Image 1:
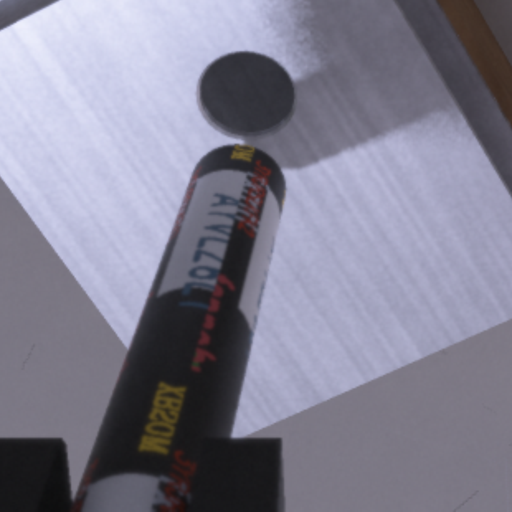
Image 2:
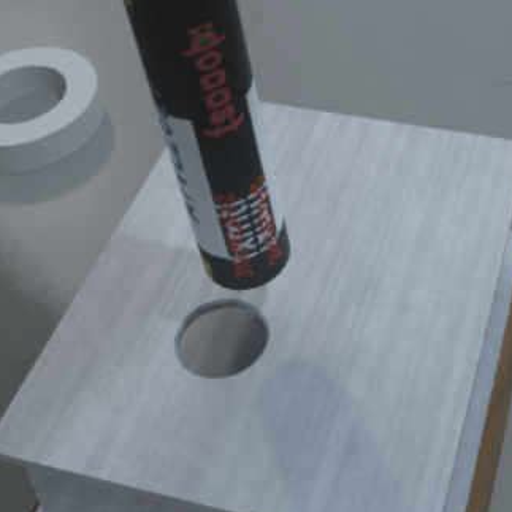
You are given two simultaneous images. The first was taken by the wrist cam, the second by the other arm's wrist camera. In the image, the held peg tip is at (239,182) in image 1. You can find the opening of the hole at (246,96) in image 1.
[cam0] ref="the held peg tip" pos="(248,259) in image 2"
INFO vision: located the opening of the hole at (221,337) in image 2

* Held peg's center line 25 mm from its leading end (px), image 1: (208,287)
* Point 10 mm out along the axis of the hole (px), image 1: (237,133)
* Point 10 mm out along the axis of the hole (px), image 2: (212,292)
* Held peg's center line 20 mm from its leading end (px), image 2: (223,164)
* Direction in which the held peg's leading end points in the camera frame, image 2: [0.09, 0.77, 0.63]
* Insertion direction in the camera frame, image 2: [0.05, 0.81, 0.58]
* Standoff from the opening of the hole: 11 mm
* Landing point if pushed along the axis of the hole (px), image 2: (256,308)
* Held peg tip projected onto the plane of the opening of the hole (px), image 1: (249,140)

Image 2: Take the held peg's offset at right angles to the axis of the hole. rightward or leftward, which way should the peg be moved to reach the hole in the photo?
leftward

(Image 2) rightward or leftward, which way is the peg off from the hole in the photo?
rightward

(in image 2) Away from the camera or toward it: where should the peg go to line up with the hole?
Toward it

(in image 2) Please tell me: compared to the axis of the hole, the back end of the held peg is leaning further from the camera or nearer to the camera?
Nearer

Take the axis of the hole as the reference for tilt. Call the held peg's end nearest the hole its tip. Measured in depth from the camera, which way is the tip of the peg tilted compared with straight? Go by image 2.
Away from the camera

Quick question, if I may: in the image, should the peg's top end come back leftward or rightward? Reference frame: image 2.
It should come back 3° rightward.
